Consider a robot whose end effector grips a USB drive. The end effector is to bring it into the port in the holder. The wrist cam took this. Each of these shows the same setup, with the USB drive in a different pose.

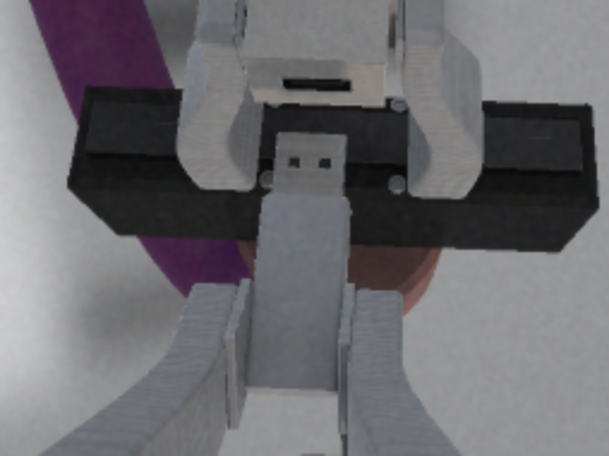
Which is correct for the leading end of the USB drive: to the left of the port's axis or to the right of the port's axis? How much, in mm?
0.0 mm

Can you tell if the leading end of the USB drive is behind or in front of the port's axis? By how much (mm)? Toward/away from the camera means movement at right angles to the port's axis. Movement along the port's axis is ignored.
0.0 mm

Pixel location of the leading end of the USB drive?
(312, 137)

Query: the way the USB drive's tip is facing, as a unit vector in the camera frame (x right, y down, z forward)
[0.04, -0.89, 0.45]

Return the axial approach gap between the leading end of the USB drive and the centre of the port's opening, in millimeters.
10.5 mm

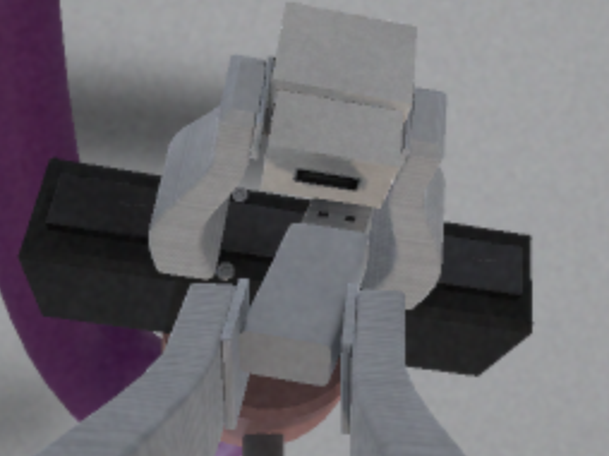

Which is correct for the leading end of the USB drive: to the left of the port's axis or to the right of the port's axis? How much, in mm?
Right, 3.6 mm

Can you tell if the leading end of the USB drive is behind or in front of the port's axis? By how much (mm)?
Behind, 1.8 mm

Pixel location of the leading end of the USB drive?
(342, 211)

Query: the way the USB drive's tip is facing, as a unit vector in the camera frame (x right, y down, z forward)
[0.17, -0.39, 0.91]

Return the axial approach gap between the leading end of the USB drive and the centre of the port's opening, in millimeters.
5.6 mm

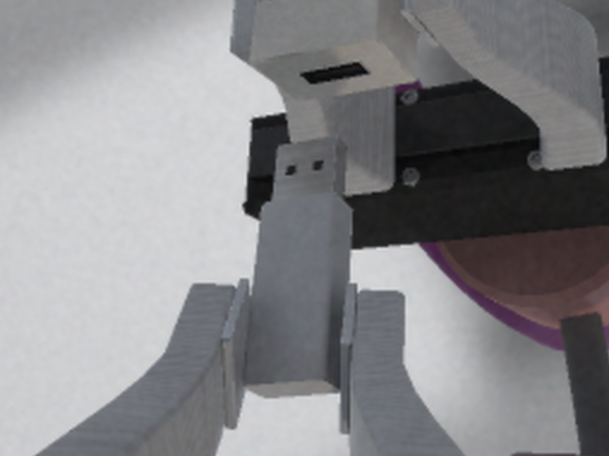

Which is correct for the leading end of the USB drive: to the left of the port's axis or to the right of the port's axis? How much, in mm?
Left, 3.0 mm

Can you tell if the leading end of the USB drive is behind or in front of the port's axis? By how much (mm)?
Behind, 5.0 mm

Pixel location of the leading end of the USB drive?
(312, 145)

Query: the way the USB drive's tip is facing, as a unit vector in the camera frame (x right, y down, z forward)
[0.03, -0.84, 0.55]

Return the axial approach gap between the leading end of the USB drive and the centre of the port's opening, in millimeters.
12.3 mm

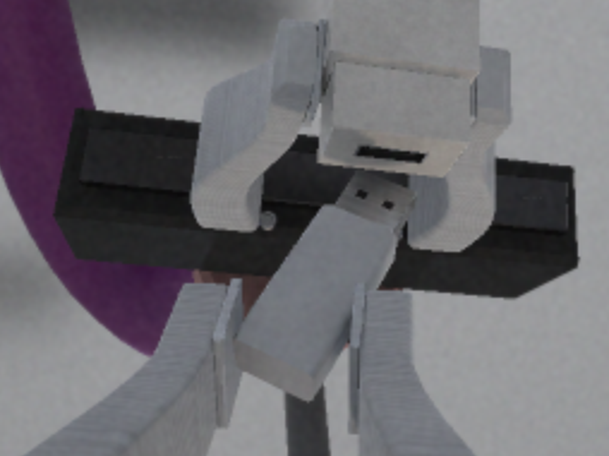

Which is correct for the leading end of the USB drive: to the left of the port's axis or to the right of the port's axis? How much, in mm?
Left, 0.6 mm

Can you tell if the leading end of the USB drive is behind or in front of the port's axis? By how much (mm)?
Behind, 4.3 mm

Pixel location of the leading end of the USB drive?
(386, 187)

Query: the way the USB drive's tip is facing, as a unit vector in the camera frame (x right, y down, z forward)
[0.42, -0.57, 0.71]

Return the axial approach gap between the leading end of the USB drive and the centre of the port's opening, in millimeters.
5.0 mm

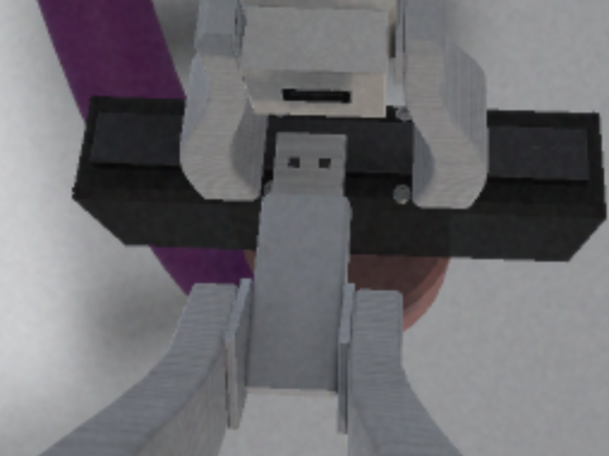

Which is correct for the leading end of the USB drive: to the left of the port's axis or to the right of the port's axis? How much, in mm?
0.0 mm

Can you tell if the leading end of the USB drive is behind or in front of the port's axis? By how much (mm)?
0.0 mm

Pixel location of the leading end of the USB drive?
(312, 137)

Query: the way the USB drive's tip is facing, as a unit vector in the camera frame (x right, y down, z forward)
[0.04, -0.89, 0.45]

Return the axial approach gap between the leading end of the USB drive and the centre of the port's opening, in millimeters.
8.3 mm

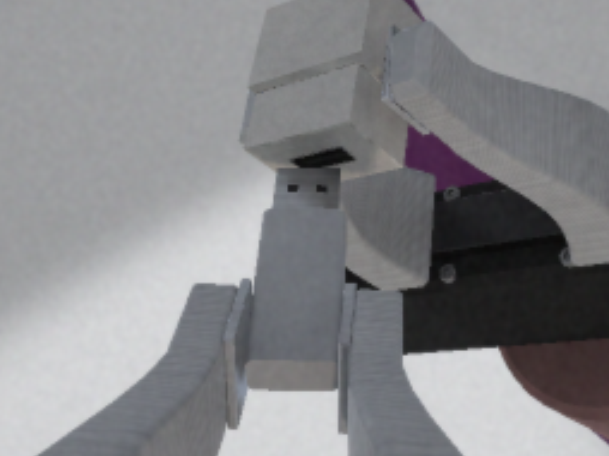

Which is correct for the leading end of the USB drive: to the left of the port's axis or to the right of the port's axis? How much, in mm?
Left, 2.0 mm

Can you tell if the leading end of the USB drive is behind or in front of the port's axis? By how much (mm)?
Behind, 1.7 mm

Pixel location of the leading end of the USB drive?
(309, 175)

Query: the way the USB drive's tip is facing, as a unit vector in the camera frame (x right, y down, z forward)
[0.00, -0.63, 0.78]

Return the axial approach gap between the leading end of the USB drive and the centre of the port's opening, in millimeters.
3.0 mm

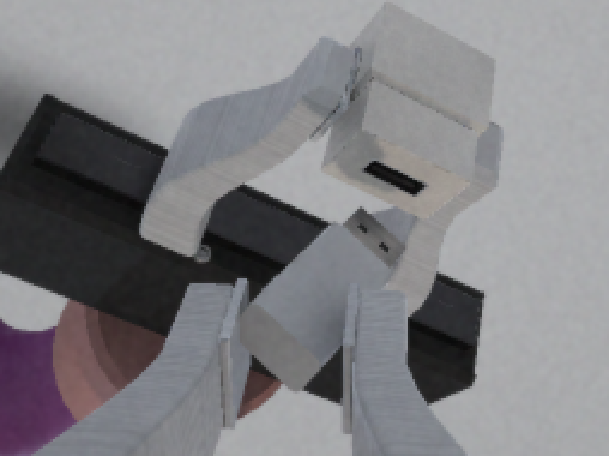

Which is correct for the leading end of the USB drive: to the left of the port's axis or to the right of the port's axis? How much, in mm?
Left, 1.2 mm

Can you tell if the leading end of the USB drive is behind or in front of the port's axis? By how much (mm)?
Behind, 4.2 mm

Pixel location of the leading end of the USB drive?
(377, 233)

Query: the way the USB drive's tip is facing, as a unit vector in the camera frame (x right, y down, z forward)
[0.36, -0.25, 0.90]

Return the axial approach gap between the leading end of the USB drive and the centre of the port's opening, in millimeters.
10.8 mm

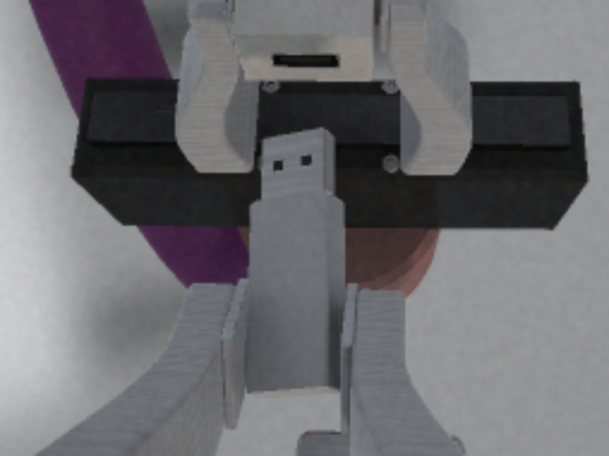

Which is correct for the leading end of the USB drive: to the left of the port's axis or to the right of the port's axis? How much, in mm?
Left, 0.5 mm

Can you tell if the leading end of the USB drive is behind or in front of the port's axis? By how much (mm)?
In front, 4.1 mm

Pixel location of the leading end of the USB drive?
(298, 137)

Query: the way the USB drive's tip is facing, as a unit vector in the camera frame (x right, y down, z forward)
[-0.03, -0.90, 0.44]

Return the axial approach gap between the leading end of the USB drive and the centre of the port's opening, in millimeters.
17.6 mm
